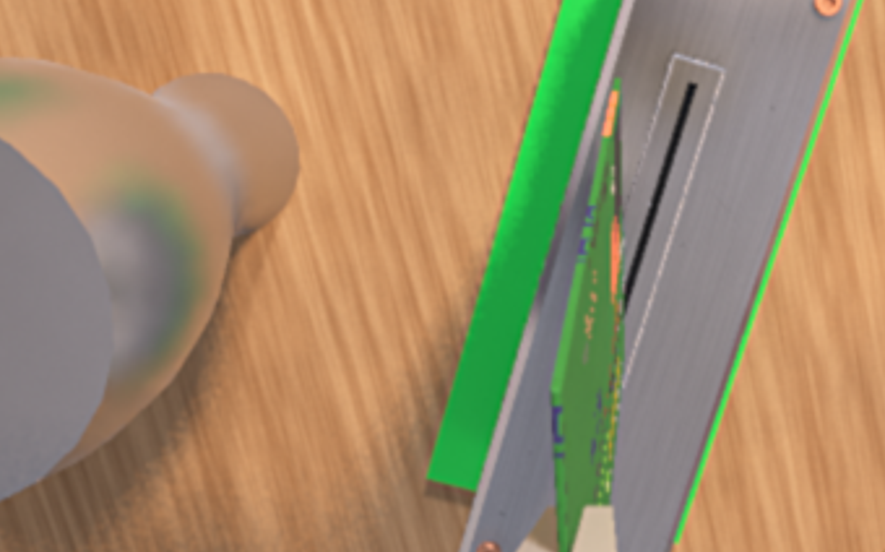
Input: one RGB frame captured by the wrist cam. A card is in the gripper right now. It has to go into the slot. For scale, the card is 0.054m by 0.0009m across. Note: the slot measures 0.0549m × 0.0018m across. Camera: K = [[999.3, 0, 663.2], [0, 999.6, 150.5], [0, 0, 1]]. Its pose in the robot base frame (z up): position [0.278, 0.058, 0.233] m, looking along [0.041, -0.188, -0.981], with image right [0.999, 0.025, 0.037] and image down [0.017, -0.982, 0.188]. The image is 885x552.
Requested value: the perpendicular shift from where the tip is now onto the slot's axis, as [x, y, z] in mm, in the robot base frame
[5.0, -2.0, 0.0]
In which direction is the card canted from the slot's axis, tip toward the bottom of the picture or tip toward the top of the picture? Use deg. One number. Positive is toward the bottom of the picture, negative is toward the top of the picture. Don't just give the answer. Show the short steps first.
Tip at x=620, y=224
50 mm back along its center line: x=596, y=398
If it were straight, that would be at x=617, y=329
The difference has a component of 72.3 px toward the bottom of the picture
At about 7.43 px/mm, that's 72.3 / 7.43 = 9.7 mm
Its rear end leans asin(9.7 / 50) = 11° that way, so its tip points toward the top of the picture
Final answer: -11
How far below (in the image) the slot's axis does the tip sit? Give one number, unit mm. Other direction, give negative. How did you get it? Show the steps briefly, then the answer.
Tip at x=620, y=224, slot at x=647, y=226
Gap along the axis ≈ 6.5 mm
Pushed straight in, it lands at x=620, y=215
Its miss has a component of 11.5 px toward the top of the picture
Scale that way ≈ 5.35 px/mm
Offset = 11.5 / 5.35 = 2.1 mm
Final answer: -2.1
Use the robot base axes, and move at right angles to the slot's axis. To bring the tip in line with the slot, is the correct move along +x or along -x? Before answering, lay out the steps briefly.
Move right ≈ 5.0 mm, along [1.00, 0.02, 0.00]
Move toward the bottom of the picture ≈ 2.2 mm, along [0.02, -1.00, 0.00]
x: 5.0 × 1.0 + 2.2 × 0.02 = 5.0 mm
Final answer: +x
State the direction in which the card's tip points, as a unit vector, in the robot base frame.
[0.05, 0.20, -0.98]
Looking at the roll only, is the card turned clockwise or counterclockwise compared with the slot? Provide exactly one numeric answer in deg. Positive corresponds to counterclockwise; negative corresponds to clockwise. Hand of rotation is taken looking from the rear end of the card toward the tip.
17
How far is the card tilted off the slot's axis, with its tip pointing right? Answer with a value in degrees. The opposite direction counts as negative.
3
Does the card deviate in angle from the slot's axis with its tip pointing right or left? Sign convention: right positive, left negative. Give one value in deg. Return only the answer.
3
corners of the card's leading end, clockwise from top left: x=615, y=85, x=620, y=85, x=624, y=350, x=619, y=349
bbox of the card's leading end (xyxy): [615, 85, 624, 350]
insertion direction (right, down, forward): [-0.04, -0.19, 0.98]
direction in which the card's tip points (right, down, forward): [0.02, -0.38, 0.93]
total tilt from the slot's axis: 12 deg
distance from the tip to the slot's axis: 5.4 mm
